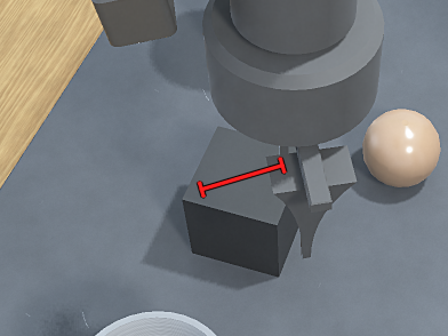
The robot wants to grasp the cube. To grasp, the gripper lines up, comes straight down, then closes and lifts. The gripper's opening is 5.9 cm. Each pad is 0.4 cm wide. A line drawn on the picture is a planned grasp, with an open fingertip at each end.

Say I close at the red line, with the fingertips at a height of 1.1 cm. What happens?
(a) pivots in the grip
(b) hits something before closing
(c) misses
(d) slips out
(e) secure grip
d
